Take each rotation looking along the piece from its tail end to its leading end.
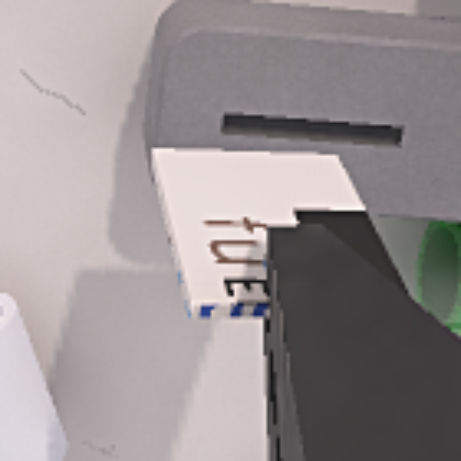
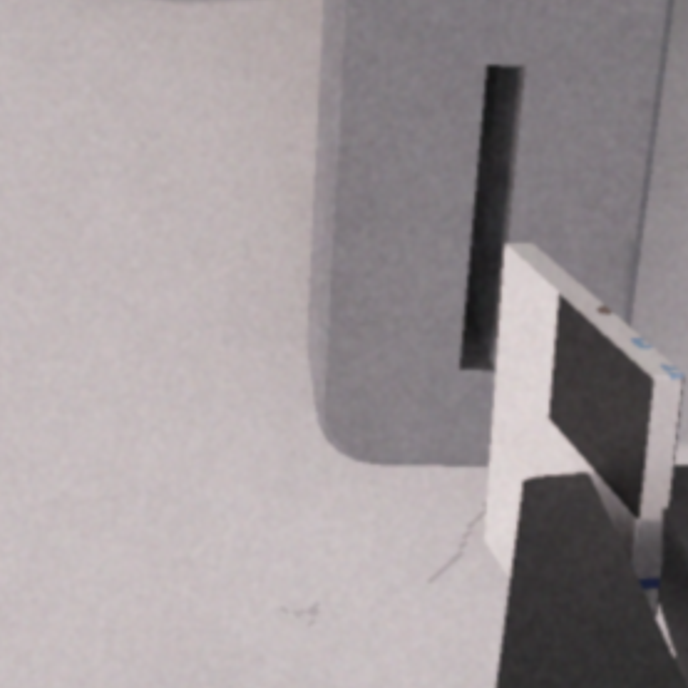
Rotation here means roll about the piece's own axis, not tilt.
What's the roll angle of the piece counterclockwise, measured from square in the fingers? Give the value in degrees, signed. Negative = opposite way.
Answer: -6
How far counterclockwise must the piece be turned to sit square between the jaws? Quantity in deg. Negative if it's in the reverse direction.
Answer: 6
